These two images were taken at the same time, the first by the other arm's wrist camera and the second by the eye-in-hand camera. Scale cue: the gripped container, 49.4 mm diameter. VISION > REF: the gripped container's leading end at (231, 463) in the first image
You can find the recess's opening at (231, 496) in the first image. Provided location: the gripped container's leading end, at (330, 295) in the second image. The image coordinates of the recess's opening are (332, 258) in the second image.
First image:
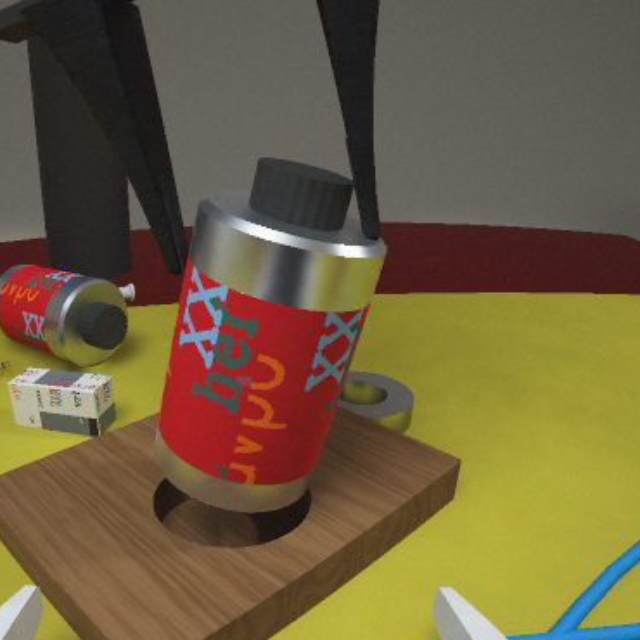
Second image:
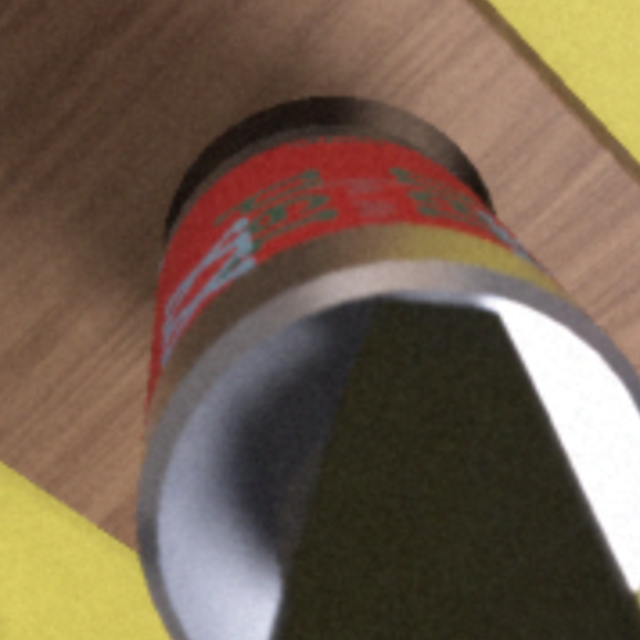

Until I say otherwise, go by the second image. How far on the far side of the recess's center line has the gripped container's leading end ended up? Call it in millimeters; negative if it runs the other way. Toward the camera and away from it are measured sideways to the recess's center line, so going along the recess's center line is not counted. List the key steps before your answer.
The second image: leading end at (330, 295), recess at (332, 258)
The first image: leading end at (231, 463), recess at (231, 496)
Let g be the gap along the axis, d the offset away from the second image's camera, and s the offset to the right in the second image
s ≈ -0.7 mm
In the second image it looks 5.4 mm out along the axis: 0.46 g + 0.89 d = 5.4
In the first image it looks 10.3 mm out along the axis: 0.82 g + 0.01 d - 0.58 s = 10.3
Solving: g = 12.1 mm, d = -0.2 mm
Answer: -0.2

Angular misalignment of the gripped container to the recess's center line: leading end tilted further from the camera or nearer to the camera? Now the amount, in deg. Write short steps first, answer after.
Leading end at (330, 295)
30 mm back along its center line: (352, 360)
If it were straight, that would be at (338, 409)
The difference has a component of 44.3 px nearer to the camera
At about 6.71 px/mm, that's 44.3 / 6.71 = 6.6 mm
Its rear end leans asin(6.6 / 30) = 13° that way, so its leading end points further from the camera
Answer: Further, 13°

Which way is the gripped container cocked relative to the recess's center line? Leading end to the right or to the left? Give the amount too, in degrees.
Left, 4°
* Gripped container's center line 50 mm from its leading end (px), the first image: (269, 318)
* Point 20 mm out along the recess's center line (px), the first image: (230, 443)
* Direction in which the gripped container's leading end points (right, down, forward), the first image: [-0.20, 0.83, 0.52]
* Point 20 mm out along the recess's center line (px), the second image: (337, 323)
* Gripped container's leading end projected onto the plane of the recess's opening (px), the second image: (327, 257)
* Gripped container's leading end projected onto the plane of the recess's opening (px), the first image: (232, 495)

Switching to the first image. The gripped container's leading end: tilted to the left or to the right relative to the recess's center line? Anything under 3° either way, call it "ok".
Left

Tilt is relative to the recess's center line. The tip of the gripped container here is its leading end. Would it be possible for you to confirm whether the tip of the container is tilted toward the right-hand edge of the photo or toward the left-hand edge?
It is tilted toward the left-hand edge.
